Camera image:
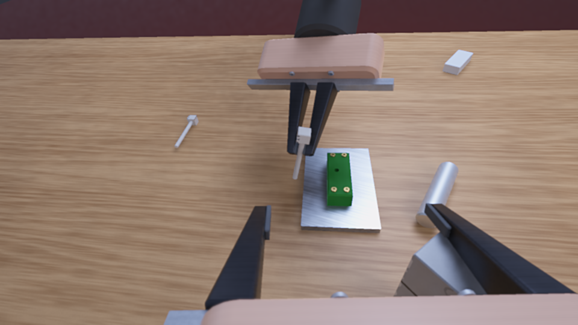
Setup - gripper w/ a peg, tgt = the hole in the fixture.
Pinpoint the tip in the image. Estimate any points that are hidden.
[294, 178]

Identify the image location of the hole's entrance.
[336, 170]

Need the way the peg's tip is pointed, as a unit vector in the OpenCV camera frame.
[-0.12, 0.68, 0.73]

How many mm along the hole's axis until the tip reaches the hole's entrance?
0.4 mm

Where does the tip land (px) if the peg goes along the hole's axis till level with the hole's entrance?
[294, 178]

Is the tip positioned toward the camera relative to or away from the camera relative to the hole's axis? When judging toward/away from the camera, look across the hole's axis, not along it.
Toward

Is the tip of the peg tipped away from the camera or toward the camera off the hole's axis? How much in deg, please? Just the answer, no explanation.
Away, 2°

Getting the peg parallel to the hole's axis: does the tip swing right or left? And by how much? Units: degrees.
Right, 11°

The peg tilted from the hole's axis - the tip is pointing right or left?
Left
